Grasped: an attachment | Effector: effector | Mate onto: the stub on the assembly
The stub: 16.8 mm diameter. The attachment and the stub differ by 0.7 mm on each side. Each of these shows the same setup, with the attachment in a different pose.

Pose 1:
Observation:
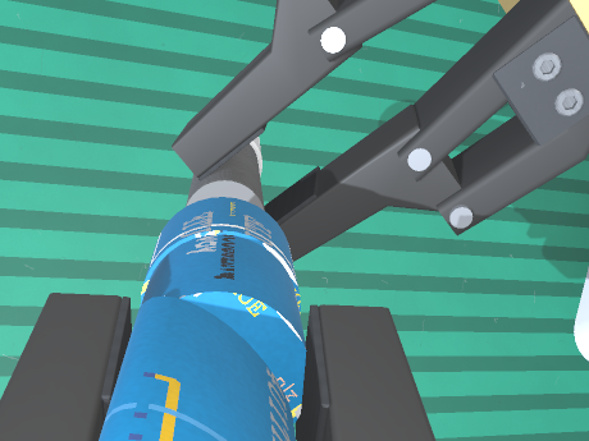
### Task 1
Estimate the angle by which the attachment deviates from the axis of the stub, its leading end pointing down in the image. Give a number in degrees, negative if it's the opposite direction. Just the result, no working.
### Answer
0
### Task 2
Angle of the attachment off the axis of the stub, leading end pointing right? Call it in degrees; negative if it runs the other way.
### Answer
0
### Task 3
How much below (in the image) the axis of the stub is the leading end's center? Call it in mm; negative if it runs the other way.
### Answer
0.0
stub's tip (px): (224, 221)

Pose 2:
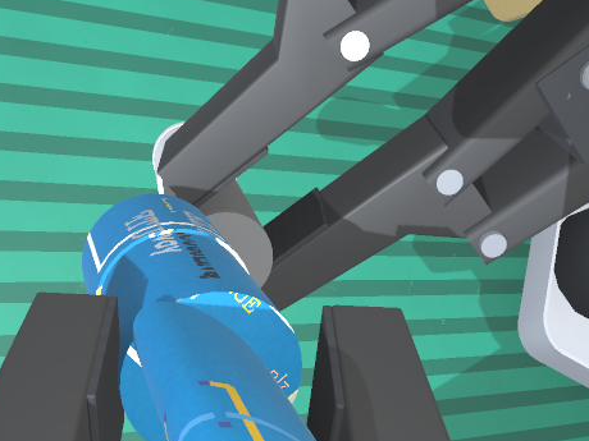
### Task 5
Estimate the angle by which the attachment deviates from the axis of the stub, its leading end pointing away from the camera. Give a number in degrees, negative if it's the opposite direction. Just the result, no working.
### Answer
-2
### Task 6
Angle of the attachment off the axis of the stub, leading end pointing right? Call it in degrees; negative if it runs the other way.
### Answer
-7
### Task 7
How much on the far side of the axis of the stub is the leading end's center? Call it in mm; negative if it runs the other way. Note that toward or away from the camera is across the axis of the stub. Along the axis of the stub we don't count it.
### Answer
-3.0
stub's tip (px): (225, 259)

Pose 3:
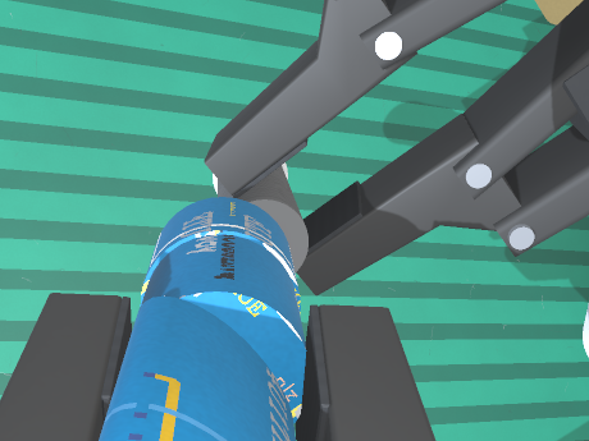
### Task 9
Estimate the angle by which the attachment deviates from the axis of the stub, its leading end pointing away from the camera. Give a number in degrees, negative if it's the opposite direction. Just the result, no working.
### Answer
0
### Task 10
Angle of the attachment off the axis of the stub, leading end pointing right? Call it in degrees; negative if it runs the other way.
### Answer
1
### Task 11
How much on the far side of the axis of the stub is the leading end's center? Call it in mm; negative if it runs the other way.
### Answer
-1.1
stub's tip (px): (263, 243)

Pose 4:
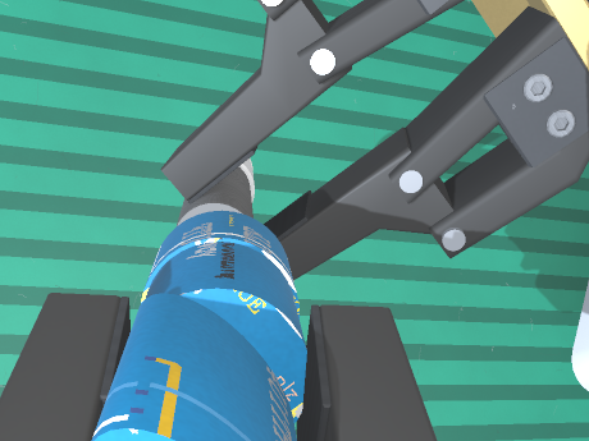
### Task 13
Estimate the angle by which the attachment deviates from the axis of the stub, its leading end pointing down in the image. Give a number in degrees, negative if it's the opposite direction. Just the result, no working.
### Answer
1
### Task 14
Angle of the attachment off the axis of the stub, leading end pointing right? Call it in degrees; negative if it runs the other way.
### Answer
0
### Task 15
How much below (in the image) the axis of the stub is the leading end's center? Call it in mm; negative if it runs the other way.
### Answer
-0.3
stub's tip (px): (214, 244)

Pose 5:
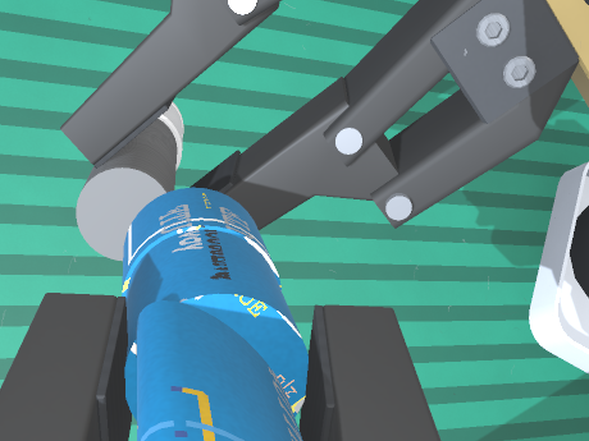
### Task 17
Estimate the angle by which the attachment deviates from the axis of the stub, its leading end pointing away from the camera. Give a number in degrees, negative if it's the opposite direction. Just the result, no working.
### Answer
-1
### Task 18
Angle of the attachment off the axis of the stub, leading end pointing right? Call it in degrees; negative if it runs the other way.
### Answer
-4
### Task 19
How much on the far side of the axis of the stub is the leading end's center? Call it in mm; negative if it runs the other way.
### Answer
3.4
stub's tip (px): (124, 215)

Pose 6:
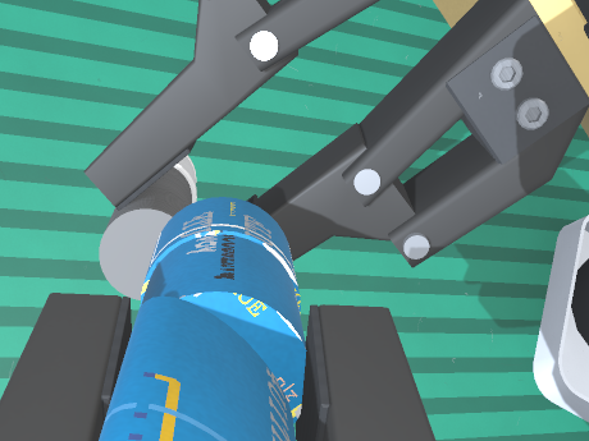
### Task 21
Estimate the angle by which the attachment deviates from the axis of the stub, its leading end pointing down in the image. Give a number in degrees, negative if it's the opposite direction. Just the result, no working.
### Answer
-3
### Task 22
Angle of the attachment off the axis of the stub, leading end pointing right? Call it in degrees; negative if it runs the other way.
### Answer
3
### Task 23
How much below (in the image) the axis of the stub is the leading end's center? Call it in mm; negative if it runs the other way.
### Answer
0.4
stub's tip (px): (146, 255)

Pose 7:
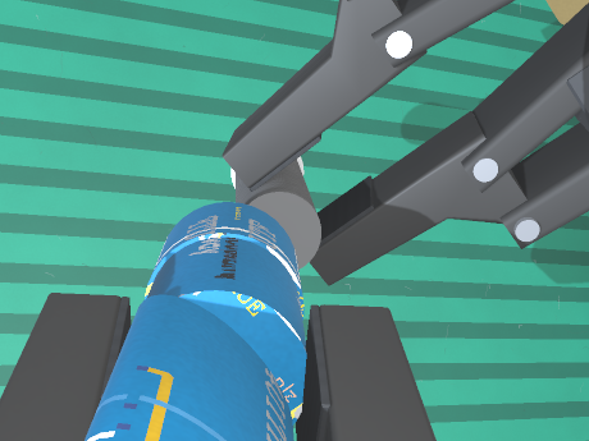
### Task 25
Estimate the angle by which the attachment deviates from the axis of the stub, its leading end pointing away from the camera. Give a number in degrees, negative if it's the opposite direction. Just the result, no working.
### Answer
1
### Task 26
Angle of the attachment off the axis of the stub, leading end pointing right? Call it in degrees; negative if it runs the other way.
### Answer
1
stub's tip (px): (278, 234)

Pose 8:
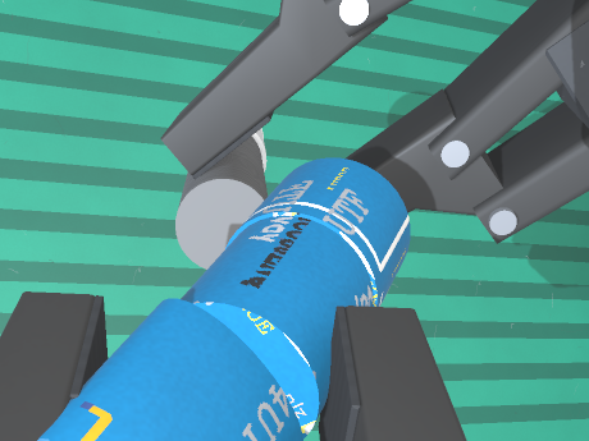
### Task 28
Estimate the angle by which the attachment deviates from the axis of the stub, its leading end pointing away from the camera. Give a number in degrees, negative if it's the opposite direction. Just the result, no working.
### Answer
-7
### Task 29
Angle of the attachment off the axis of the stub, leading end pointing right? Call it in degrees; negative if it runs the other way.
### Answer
25
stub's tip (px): (223, 226)
